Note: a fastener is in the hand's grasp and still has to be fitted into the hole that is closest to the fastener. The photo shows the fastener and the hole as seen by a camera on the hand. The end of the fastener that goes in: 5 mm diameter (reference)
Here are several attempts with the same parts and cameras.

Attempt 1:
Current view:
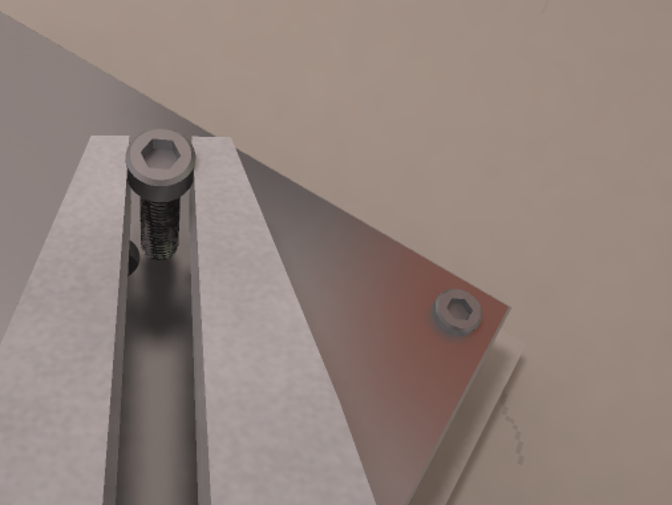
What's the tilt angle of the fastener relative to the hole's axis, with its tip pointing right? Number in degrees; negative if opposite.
0
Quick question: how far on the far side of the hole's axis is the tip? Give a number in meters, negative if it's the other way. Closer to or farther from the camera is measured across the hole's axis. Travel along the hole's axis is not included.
0.0001

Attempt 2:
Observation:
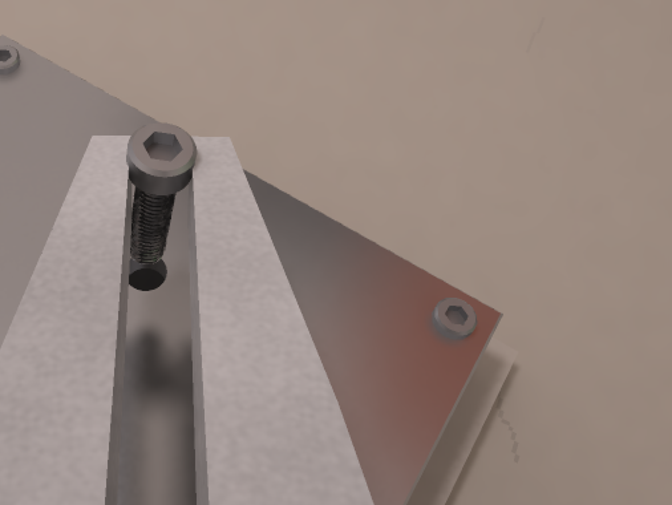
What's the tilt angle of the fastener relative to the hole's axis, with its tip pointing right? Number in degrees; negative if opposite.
-5
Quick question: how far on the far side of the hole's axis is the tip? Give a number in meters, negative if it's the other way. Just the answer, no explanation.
-0.0047

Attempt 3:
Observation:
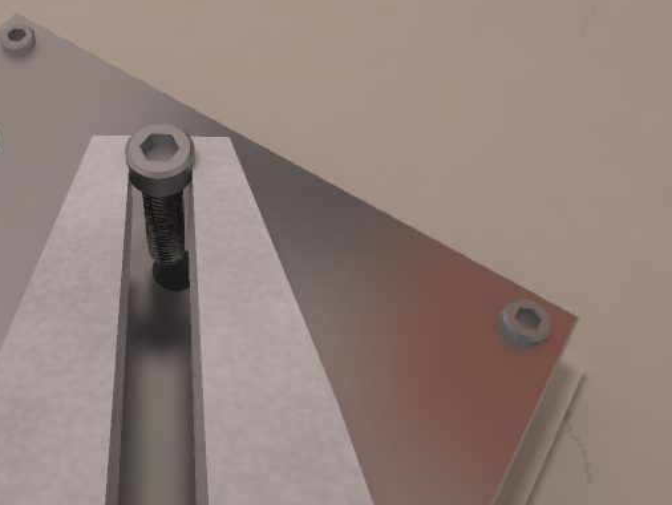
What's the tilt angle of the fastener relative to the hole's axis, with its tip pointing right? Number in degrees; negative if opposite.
2
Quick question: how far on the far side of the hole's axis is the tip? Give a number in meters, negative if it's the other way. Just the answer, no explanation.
0.0010

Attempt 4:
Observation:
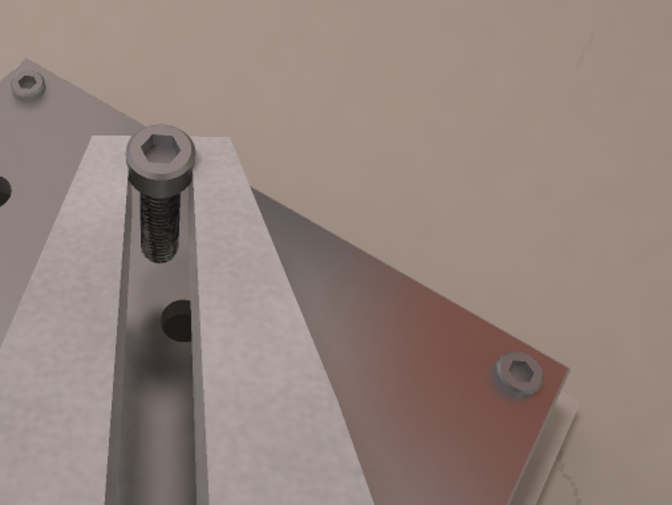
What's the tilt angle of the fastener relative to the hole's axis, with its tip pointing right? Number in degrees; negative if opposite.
-1
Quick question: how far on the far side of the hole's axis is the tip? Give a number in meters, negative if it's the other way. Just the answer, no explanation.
0.0049

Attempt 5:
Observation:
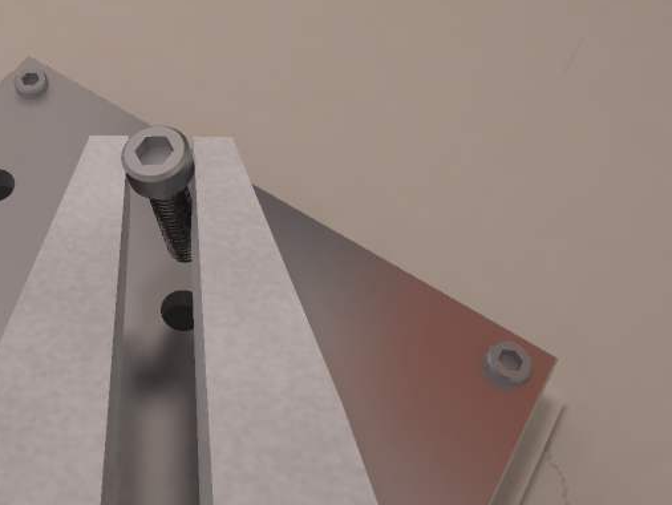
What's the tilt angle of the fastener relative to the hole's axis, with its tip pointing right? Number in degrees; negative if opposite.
11
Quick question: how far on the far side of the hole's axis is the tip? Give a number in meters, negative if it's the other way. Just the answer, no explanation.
0.0024

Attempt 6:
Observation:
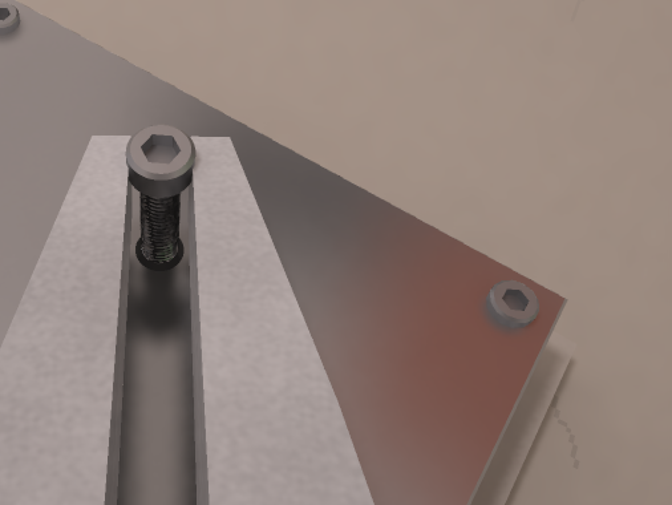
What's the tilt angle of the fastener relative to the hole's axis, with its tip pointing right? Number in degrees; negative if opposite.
0
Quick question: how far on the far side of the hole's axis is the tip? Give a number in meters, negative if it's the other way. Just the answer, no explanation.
0.0000

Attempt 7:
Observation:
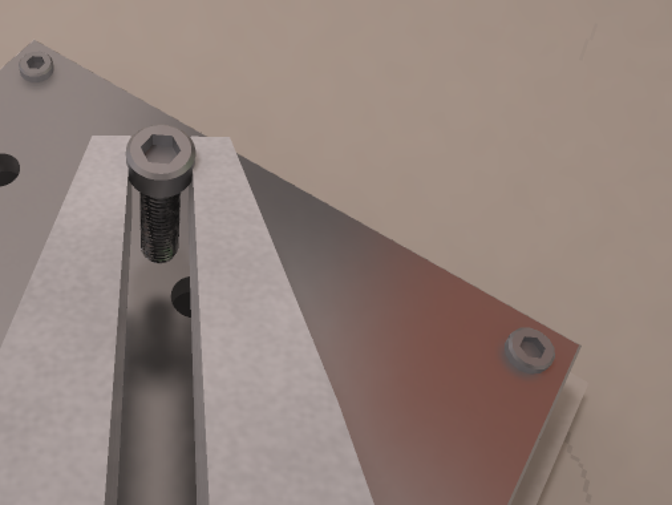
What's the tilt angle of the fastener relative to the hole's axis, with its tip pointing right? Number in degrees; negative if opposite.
0
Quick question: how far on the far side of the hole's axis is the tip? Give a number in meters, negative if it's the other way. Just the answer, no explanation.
0.0020

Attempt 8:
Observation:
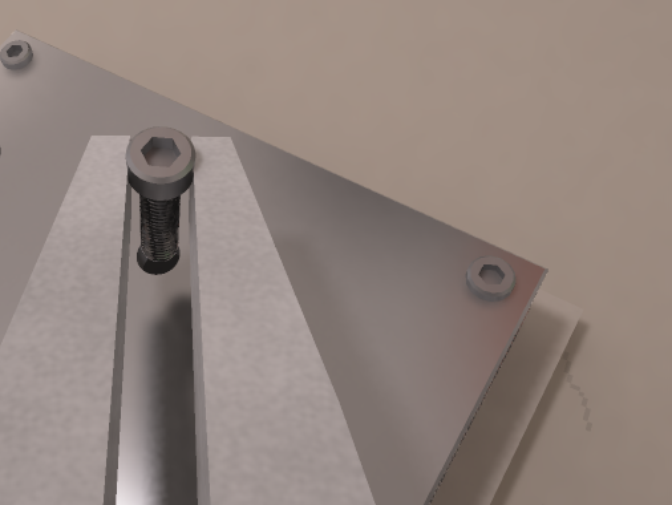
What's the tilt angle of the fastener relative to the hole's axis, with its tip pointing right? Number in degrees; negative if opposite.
-10
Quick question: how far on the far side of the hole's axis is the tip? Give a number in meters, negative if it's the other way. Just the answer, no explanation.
-0.0045
